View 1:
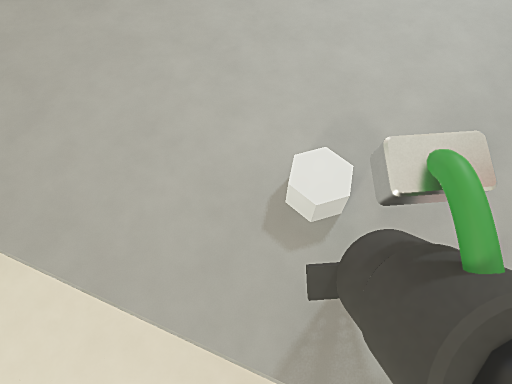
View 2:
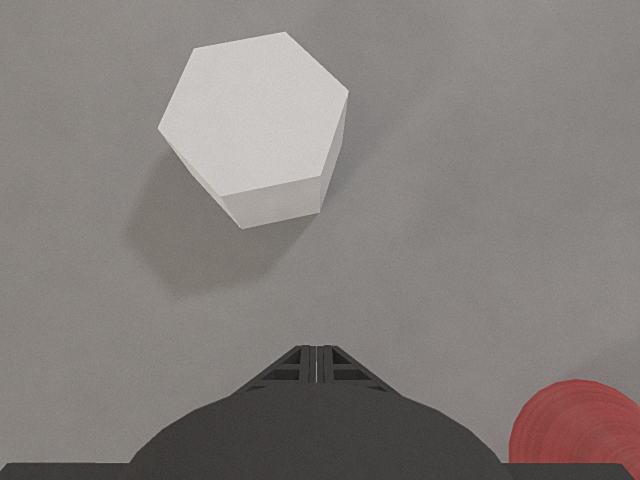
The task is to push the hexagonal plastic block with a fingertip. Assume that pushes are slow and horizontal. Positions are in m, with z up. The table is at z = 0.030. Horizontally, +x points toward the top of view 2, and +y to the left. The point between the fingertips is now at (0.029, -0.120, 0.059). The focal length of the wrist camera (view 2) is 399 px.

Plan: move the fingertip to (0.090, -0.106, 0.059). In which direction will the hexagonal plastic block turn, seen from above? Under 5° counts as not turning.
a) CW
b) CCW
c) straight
c

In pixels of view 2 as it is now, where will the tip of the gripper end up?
(273, 165)
